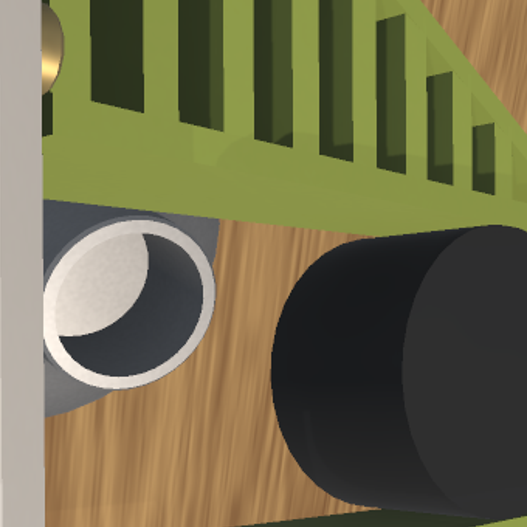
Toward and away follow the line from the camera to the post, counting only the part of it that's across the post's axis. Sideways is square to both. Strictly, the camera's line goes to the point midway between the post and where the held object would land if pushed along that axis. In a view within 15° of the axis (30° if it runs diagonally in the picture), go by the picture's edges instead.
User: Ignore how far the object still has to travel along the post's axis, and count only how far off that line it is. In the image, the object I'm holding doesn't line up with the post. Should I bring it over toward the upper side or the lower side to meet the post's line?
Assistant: lower
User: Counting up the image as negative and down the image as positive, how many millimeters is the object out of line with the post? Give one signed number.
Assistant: -9.4 mm
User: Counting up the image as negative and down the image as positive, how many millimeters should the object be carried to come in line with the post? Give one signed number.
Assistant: +9.4 mm
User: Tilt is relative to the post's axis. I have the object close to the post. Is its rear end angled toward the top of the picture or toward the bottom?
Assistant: Top
